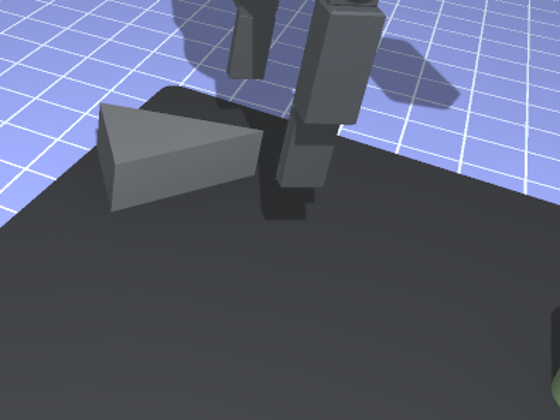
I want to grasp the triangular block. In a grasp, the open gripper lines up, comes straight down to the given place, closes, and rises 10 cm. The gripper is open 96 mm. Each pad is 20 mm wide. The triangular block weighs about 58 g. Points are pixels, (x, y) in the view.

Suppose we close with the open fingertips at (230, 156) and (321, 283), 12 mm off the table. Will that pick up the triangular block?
No
